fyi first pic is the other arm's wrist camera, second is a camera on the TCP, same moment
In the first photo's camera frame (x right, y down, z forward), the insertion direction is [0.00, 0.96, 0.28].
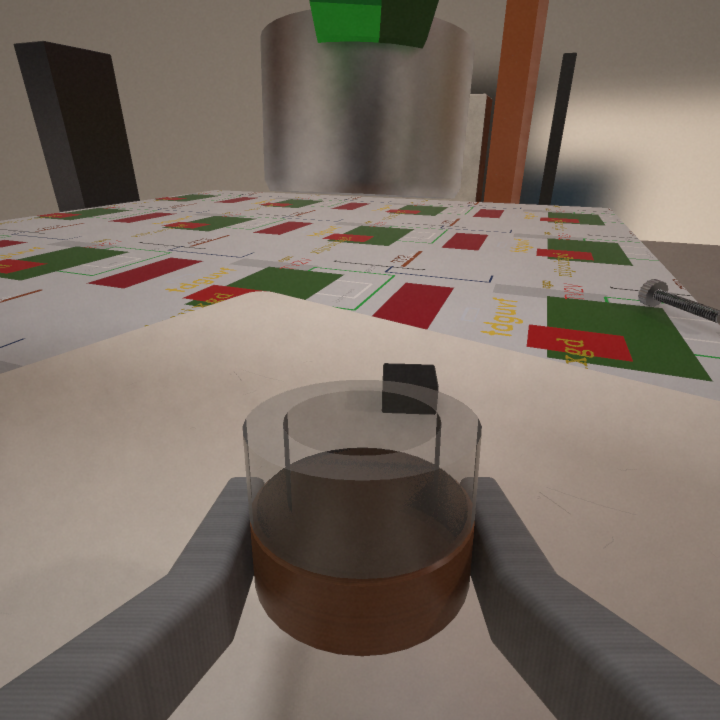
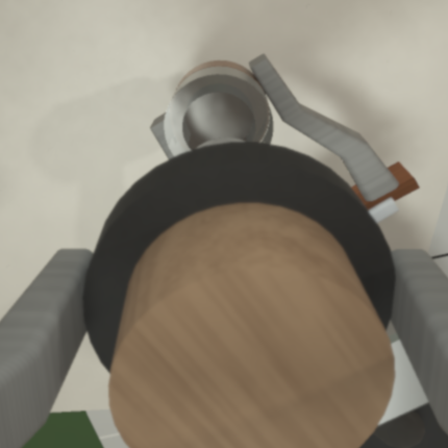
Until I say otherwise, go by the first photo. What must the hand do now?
Tilt the gripped object's back end 2° left and 3° farther from the camera, pivoting on its tip. Shift the gripped object 5 mm farther from the camera. Then slide it straight in.
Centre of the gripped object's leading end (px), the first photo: (362, 194)
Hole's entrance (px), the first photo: (362, 417)
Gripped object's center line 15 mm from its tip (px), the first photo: (366, 72)
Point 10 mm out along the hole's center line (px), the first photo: (362, 362)
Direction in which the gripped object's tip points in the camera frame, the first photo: [-0.04, 0.94, 0.33]
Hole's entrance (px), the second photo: (218, 128)
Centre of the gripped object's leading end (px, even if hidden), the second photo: (225, 178)
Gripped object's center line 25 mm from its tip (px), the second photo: (231, 223)
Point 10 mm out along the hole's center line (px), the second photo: (218, 136)
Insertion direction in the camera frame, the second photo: [-0.01, -0.27, 0.96]
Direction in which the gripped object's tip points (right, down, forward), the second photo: [-0.07, -0.30, 0.95]
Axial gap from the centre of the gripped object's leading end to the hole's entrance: 36 mm
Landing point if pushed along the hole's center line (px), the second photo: (225, 138)
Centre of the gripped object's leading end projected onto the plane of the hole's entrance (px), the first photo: (362, 429)
